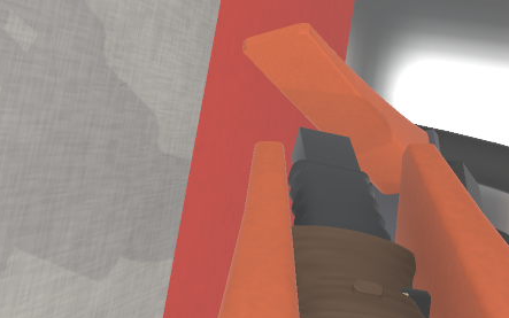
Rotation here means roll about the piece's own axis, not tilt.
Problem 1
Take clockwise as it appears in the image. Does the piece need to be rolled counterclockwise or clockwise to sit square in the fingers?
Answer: counterclockwise

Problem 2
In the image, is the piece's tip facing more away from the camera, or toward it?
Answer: away
